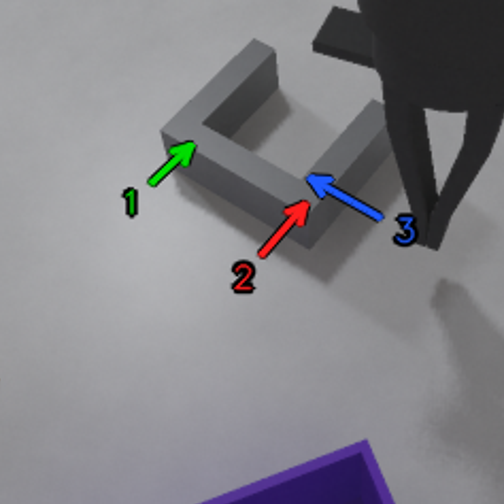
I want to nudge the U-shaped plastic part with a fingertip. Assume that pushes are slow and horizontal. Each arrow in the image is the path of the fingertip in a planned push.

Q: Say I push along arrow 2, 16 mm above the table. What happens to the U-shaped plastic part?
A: It slides, and turns counterclockwise by about 15° (seen from above).
